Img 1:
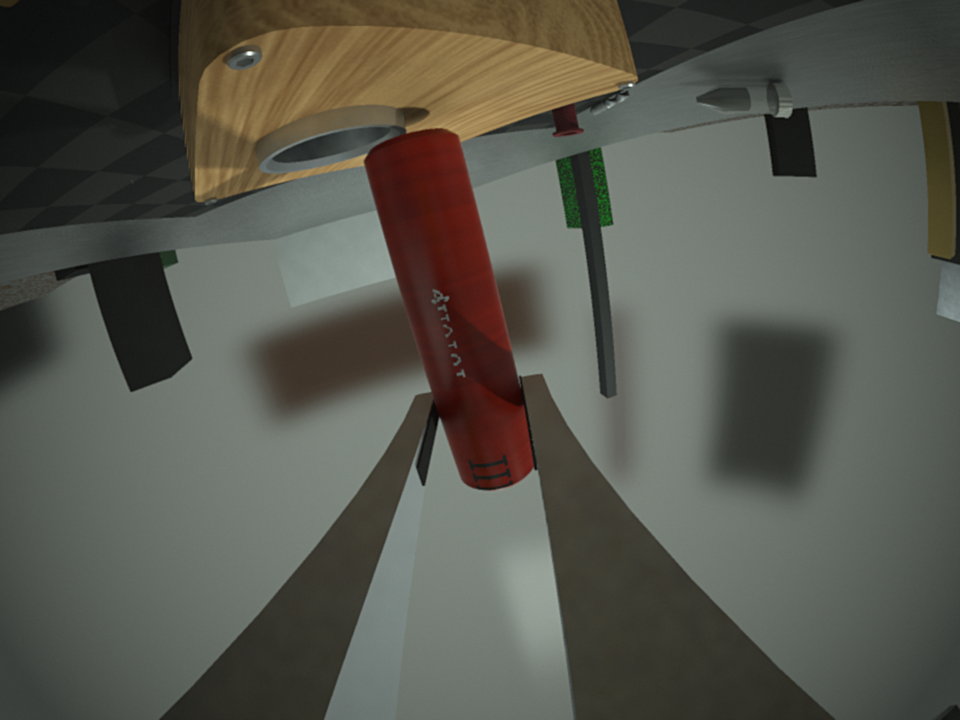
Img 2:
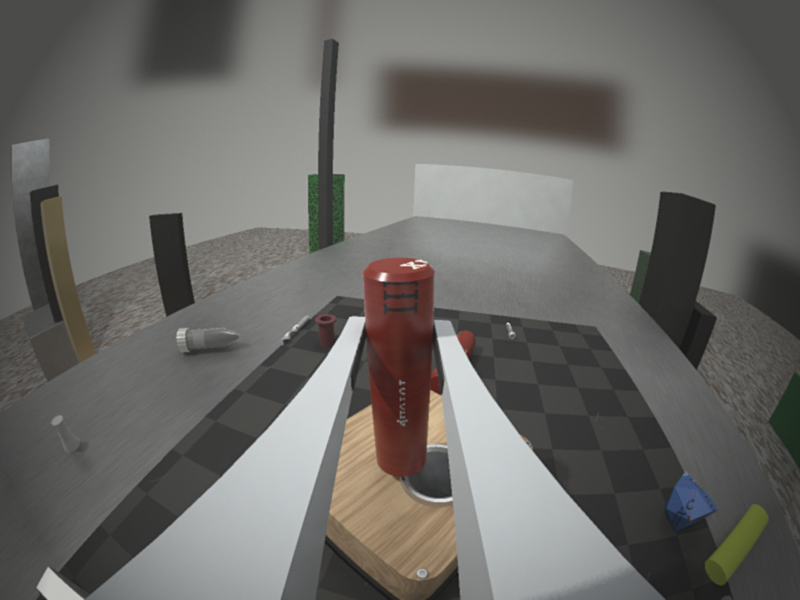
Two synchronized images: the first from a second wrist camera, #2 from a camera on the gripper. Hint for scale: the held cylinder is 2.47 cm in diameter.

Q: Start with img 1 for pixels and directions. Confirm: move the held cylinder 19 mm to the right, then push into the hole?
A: No. That move goes the wrong way. Tilt the held cylinder's back end 3 deg to the left, pivoting on its tip. Shift the held cylinder 19 mm to the left. Then push it straight in.
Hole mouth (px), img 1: (332, 150)
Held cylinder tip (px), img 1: (409, 141)
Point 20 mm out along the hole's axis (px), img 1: (349, 225)
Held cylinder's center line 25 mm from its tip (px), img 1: (433, 234)
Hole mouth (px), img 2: (438, 471)
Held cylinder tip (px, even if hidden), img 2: (401, 459)
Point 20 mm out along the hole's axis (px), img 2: (443, 445)
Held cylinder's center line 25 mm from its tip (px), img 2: (400, 425)
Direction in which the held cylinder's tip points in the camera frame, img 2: [0.01, 0.93, 0.37]
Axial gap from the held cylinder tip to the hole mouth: 2 mm
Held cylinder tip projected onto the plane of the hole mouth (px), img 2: (401, 462)
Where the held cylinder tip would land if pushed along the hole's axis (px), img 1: (407, 133)
